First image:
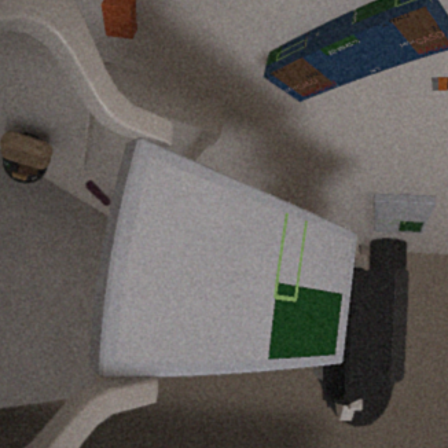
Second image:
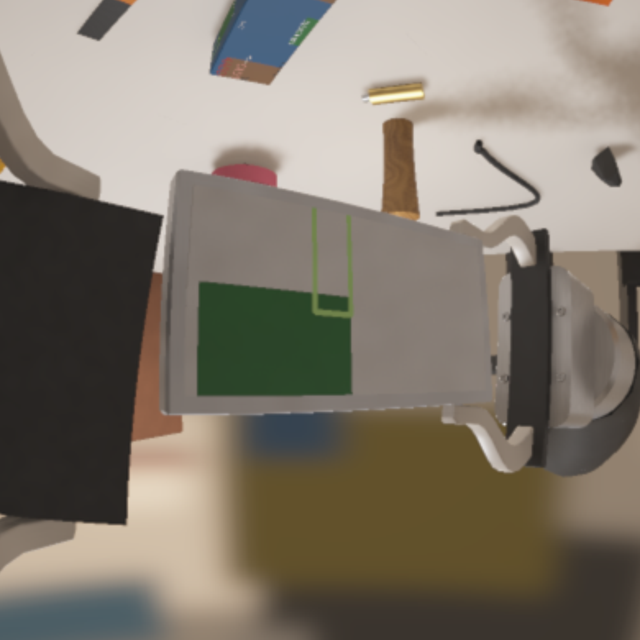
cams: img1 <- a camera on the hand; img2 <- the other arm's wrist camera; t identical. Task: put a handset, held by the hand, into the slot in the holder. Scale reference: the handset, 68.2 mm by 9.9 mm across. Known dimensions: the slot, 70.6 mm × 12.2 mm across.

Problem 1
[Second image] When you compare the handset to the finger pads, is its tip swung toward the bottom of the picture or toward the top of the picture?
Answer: down

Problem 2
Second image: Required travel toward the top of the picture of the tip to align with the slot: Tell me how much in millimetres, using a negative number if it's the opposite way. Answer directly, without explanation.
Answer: -22

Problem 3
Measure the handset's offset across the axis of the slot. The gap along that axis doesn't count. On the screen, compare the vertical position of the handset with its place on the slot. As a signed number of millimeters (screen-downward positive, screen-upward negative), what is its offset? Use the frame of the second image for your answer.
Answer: -22 mm

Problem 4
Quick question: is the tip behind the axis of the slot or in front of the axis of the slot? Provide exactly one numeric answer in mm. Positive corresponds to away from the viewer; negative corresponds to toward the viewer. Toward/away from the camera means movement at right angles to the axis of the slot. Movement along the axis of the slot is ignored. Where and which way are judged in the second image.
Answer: +10

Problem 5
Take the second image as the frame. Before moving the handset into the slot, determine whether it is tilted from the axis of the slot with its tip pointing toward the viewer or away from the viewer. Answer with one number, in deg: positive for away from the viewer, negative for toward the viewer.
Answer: -1

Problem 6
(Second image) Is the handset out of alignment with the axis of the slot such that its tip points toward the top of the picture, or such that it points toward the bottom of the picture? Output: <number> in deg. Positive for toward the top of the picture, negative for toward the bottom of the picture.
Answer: -6

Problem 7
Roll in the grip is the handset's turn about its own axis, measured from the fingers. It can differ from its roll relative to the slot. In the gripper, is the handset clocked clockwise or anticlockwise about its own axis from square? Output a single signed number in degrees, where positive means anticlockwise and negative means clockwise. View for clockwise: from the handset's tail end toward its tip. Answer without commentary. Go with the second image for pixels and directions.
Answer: -1

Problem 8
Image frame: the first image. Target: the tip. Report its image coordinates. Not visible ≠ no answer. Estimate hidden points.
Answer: (342, 297)

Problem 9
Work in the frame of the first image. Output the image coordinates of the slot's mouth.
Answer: (336, 337)

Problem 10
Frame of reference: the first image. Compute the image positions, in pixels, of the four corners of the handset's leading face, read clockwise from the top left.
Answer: (344, 234), (356, 234), (341, 361), (329, 358)

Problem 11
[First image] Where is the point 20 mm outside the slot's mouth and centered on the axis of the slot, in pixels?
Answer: (315, 342)

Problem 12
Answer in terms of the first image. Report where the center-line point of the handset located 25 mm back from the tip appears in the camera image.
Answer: (314, 292)

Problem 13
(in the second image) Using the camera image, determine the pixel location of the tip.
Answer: (164, 287)

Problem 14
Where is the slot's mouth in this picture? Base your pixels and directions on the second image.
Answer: (134, 368)

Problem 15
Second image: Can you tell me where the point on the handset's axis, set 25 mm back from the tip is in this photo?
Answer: (248, 295)

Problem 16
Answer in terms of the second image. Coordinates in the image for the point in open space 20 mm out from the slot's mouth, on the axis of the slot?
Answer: (209, 378)

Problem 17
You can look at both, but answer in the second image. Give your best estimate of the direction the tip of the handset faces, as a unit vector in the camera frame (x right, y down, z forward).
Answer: [-0.84, -0.05, -0.54]

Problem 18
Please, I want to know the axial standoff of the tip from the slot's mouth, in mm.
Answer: 6

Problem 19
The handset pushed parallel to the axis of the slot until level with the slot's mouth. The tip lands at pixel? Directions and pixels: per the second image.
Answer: (143, 283)

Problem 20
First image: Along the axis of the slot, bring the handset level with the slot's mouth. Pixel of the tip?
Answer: (348, 296)

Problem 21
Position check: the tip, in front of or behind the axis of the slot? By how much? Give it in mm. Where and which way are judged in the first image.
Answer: 11 mm in front

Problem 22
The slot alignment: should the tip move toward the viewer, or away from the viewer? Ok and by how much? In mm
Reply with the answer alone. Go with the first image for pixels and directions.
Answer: 11 mm away

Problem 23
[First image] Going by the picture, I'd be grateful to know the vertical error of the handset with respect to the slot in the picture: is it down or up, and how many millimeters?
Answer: Up, 21 mm

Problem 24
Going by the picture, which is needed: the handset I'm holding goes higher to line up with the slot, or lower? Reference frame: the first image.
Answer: lower
